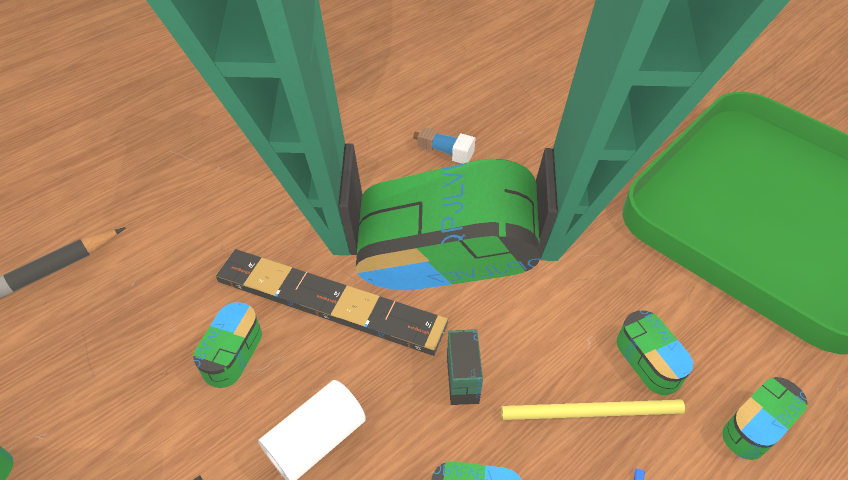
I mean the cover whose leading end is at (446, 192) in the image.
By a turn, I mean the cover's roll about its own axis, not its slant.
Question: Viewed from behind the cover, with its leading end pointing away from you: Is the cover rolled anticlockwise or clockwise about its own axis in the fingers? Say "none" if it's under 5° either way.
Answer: Anticlockwise

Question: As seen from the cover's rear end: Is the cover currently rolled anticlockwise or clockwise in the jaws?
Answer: Anticlockwise

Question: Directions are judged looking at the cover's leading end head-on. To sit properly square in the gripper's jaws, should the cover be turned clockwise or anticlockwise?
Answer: Anticlockwise
